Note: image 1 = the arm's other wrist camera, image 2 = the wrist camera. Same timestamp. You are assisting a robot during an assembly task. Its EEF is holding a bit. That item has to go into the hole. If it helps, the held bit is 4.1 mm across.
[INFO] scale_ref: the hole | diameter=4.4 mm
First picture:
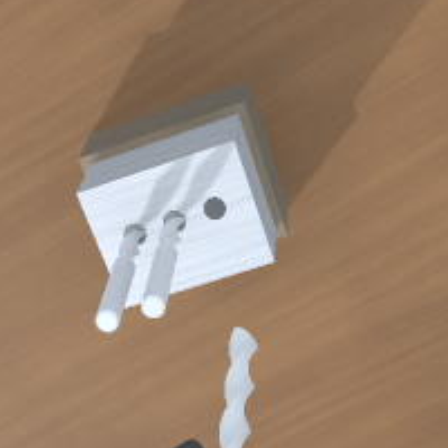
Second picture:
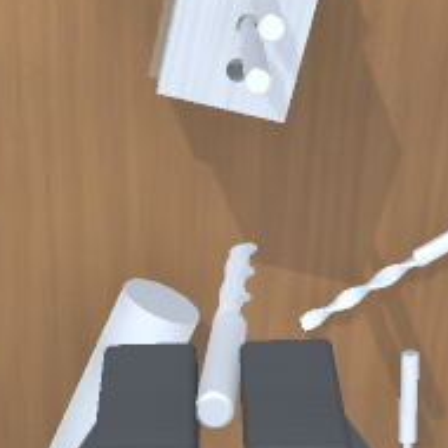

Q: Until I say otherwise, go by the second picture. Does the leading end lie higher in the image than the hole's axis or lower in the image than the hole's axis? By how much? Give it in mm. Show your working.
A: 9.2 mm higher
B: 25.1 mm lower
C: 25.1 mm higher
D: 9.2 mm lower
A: Leading end at [243, 249], hole at [237, 70]
Gap along the axis ≈ 65.9 mm
Pushed straight in, it lands at [232, 119]
Its miss has a component of 49.3 px down in the image
Scale that way ≈ 5.33 px/mm
Offset = 49.3 / 5.33 = 9.2 mm
Answer: D
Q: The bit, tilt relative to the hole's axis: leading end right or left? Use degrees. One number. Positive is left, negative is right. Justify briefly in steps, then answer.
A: Leading end at [243, 249]
50 mm back along its center line: [217, 394]
If it were straight, that would be at [258, 426]
The difference has a component of 41.6 px left
At about 9.5 px/mm, that's 41.6 / 9.5 = 4.4 mm
Its rear end leans asin(4.4 / 50) = 5° that way, so its leading end points right
Answer: -5
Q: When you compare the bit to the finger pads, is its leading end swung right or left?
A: Right
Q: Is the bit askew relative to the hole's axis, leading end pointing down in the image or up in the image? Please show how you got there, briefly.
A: Leading end at [243, 249]
50 mm back along its center line: [217, 394]
If it were straight, that would be at [258, 426]
The difference has a component of 30.4 px up in the image
At about 8.29 px/mm, that's 30.4 / 8.29 = 3.7 mm
Its rear end leans asin(3.7 / 50) = 4° that way, so its leading end points down in the image
Answer: Down
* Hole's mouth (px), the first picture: [214, 208]
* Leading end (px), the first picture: [244, 336]
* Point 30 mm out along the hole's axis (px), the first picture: [204, 268]
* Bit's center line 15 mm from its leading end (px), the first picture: [238, 396]
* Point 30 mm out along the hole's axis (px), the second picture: [242, 115]
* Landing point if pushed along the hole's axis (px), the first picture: [258, 187]
